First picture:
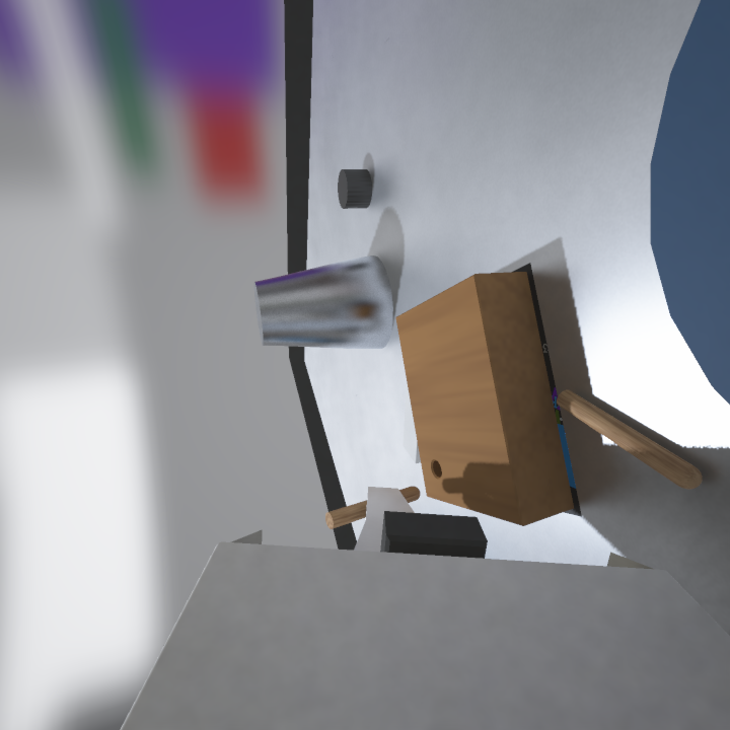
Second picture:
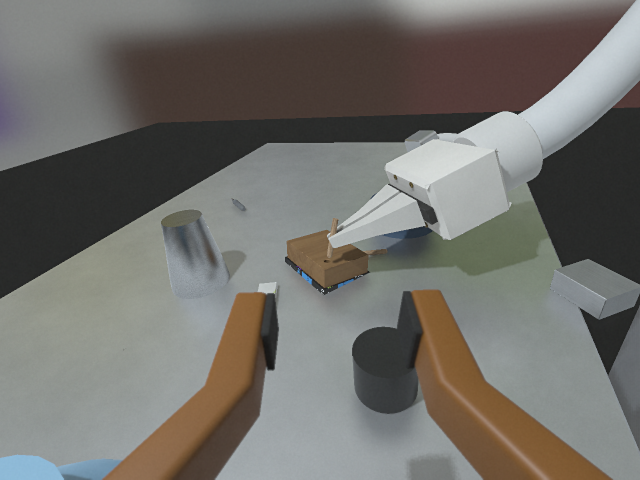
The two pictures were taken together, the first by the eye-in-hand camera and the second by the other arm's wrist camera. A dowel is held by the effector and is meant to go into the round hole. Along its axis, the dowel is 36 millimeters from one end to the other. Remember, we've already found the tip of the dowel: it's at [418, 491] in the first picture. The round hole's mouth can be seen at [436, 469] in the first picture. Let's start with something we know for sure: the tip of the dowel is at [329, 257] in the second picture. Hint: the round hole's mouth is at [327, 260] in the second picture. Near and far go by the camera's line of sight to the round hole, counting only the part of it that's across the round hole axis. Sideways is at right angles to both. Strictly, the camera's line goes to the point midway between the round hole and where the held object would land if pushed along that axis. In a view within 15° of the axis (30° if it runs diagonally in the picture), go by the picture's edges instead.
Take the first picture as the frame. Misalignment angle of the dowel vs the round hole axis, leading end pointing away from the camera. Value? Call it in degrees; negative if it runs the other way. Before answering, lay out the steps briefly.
If it were straight, the dowel would be seen about 63° from end-on
It's seen about 53° from end-on
Its tail end leans 63 - 53 = 10° towards the camera, so its leading end points away from the camera
Answer: 10
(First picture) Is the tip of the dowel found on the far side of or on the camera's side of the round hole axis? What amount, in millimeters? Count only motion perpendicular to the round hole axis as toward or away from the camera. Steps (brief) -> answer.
The first picture: leading end at [418, 491], round hole at [436, 469]
The second picture: leading end at [329, 257], round hole at [327, 260]
Let g be the gap along the axis, d the offset away from the first picture's camera, and s the offset downward in the first picture
s ≈ 5.8 mm
In the first picture it looks 8.2 mm out along the axis: 0.87 g + 0.49 d - 0.01 s = 8.2
In the second picture it looks 2.9 mm out along the axis: 0.87 g - 0.37 d - 0.33 s = 2.9
Solving: g = 7.2 mm, d = 4.0 mm
Answer: Far side, 4.0 mm
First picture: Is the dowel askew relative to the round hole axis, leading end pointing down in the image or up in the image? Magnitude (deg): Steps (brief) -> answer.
Leading end at [418, 491]
30 mm back along its center line: [346, 515]
If it were straight, that would be at [339, 513]
The difference has a component of 3.0 px down in the image
At about 3.29 px/mm, that's 3.0 / 3.29 = 0.9 mm
Its tail end leans asin(0.9 / 30) = 2° that way, so its leading end points up in the image
Answer: Up, 2°
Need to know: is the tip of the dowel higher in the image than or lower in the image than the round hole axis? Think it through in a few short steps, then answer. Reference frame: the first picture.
Leading end at [418, 491], round hole at [436, 469]
Gap along the axis ≈ 7.2 mm
Pushed straight in, it lands at [435, 486]
Its miss has a component of 16.9 px down in the image
Scale that way ≈ 2.91 px/mm
Offset = 16.9 / 2.91 = 5.8 mm
Answer: Lower
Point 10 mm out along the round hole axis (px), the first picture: [411, 475]
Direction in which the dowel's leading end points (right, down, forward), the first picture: [0.83, -0.08, 0.55]
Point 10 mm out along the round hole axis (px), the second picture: [327, 251]
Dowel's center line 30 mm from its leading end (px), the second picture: [334, 225]
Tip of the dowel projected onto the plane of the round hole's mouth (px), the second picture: [329, 264]
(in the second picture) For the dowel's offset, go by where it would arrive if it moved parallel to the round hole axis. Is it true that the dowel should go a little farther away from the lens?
Yes
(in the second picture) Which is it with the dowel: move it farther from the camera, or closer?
Move it farther from the camera, 6.9 mm.
